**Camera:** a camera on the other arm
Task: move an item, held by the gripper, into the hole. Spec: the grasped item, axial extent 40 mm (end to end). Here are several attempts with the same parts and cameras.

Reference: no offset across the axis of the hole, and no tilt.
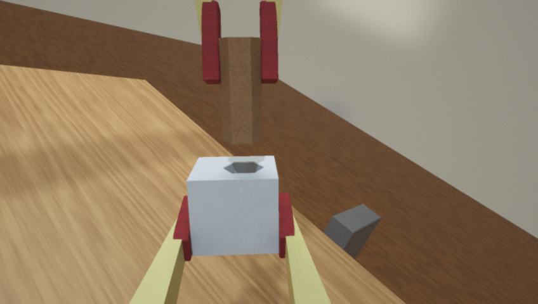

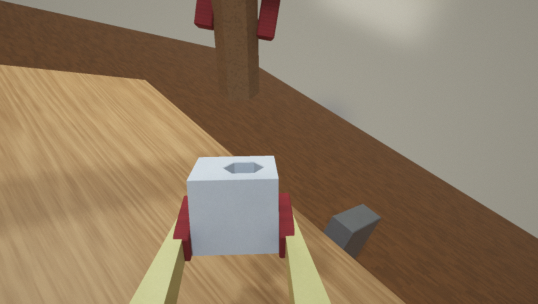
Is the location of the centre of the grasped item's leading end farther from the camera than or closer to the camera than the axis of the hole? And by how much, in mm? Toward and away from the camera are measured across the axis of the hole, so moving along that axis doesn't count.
farther, 4.2 mm
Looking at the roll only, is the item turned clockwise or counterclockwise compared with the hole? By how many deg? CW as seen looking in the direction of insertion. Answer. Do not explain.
0.0°
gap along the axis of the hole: 30.5 mm

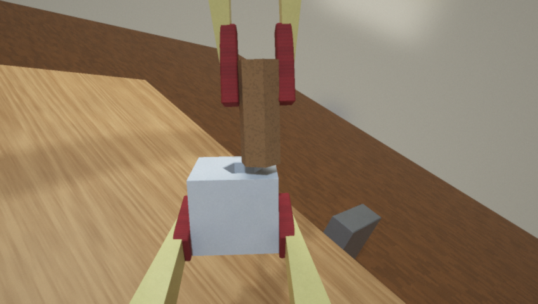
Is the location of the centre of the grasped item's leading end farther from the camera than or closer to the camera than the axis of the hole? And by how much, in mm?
closer, 6.5 mm
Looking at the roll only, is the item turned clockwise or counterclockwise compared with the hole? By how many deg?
clockwise, 17.5°
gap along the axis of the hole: 3.7 mm

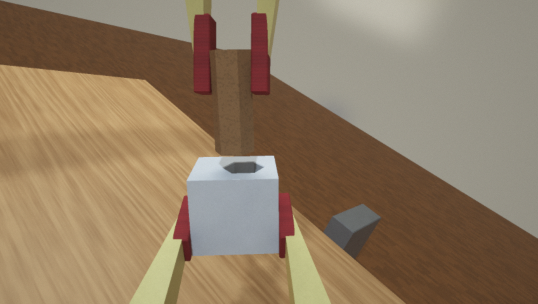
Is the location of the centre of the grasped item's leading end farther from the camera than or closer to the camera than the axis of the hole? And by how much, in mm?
closer, 1.0 mm
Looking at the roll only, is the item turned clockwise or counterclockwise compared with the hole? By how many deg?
clockwise, 8.0°
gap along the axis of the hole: 7.3 mm

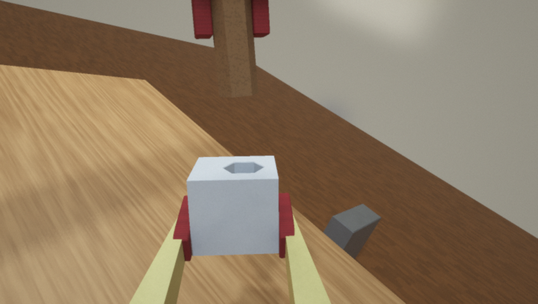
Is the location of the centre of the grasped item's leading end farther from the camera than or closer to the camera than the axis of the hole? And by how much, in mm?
farther, 6.2 mm
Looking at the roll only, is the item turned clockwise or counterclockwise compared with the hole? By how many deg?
counterclockwise, 12.0°
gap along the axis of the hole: 29.5 mm

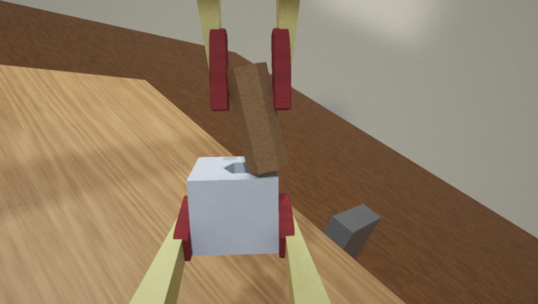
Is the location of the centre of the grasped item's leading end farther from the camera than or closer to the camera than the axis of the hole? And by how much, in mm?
closer, 8.5 mm
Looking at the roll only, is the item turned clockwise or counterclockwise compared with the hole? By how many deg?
counterclockwise, 0.6°
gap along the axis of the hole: 2.2 mm

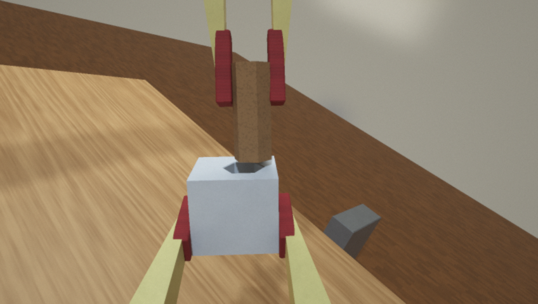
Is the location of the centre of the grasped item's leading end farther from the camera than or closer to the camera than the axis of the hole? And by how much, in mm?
farther, 2.7 mm
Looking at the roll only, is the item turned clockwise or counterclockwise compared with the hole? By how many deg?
clockwise, 13.7°
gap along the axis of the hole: 2.6 mm

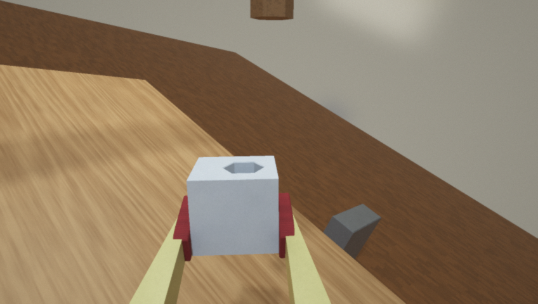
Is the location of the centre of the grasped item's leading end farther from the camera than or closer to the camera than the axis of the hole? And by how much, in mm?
farther, 0.5 mm
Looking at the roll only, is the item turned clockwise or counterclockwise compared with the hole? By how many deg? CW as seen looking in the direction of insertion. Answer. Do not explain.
counterclockwise, 2.7°
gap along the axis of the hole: 58.6 mm
